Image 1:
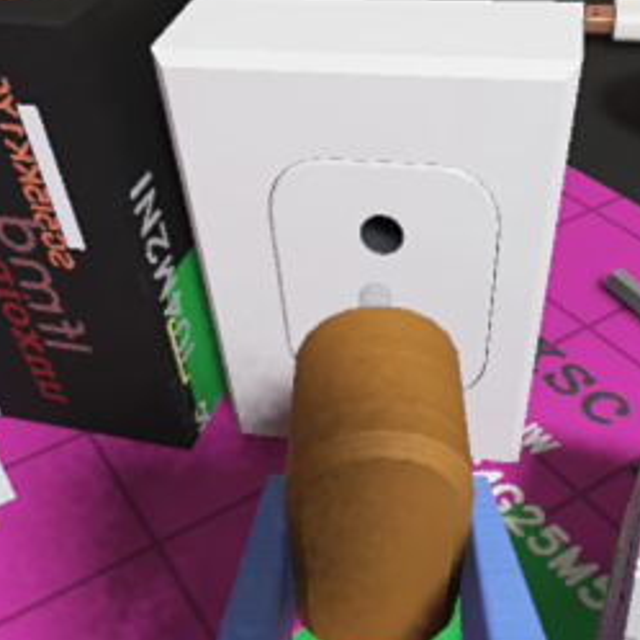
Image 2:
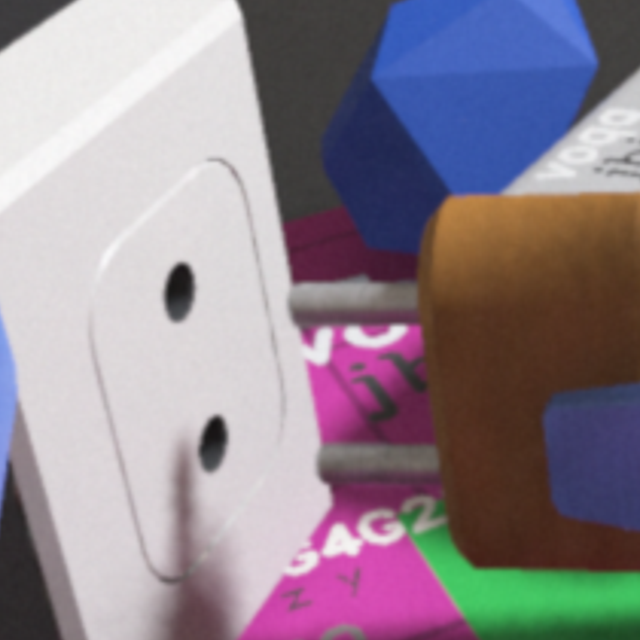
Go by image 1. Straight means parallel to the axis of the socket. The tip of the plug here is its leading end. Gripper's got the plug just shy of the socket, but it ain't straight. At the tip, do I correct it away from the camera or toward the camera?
Toward

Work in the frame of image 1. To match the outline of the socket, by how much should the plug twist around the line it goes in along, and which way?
Anticlockwise, 2°.

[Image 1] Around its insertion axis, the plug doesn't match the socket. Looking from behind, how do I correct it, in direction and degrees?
Counter-clockwise by 2°

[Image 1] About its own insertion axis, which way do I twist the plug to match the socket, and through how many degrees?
Counterclockwise, through 2 degrees.

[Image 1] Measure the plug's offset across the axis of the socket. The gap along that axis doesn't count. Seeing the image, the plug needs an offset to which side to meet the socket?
The left

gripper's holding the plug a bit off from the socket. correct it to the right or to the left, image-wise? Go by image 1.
to the left

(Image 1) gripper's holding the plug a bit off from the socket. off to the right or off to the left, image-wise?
to the right

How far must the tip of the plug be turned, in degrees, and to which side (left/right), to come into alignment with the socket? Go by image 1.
11 degrees, right

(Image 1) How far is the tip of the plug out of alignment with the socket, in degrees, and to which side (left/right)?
11 degrees, left

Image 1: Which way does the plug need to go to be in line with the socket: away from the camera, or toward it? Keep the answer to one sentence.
It needs to go toward the camera.
